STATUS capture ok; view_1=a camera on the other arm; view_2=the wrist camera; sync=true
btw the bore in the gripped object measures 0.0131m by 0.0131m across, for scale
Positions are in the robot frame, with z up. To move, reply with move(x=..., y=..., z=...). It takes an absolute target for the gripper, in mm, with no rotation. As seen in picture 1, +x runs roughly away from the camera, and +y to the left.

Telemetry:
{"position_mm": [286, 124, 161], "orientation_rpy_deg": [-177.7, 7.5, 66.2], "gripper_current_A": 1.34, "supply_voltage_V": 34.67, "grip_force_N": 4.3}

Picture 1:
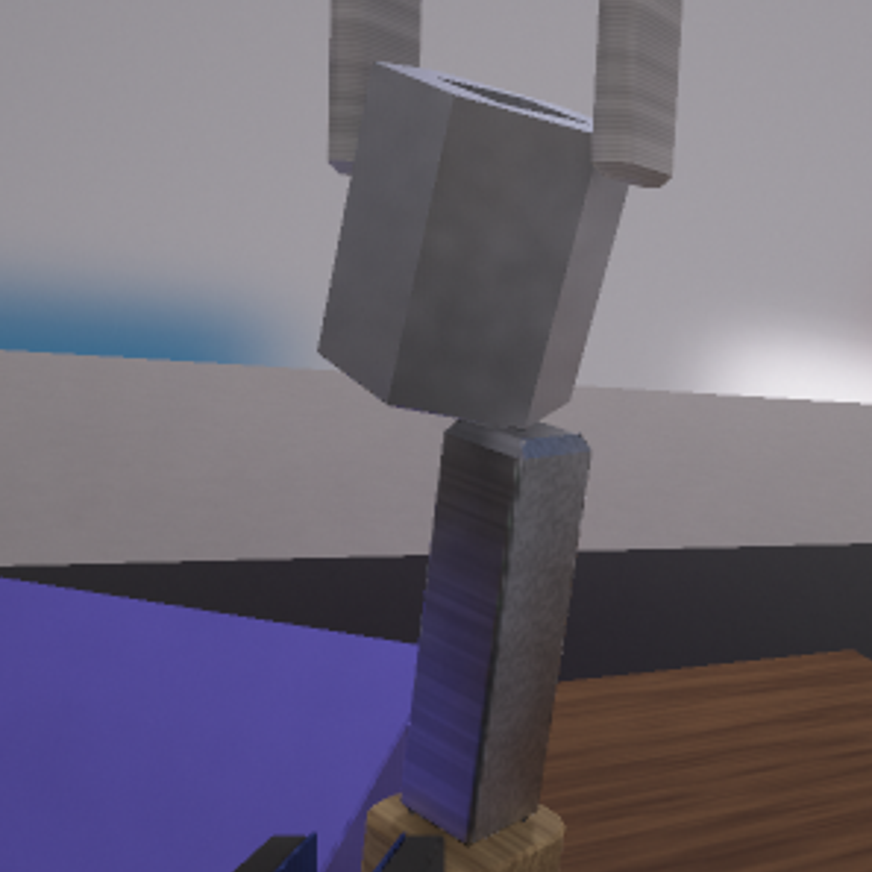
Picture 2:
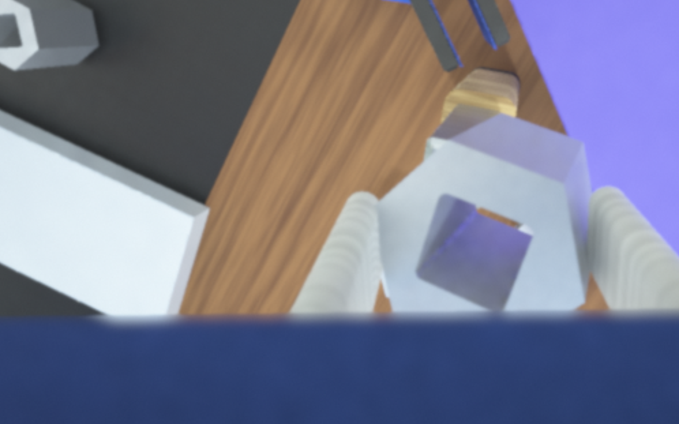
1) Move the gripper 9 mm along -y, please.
move(x=286, y=115, z=161)
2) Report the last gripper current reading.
1.34 A
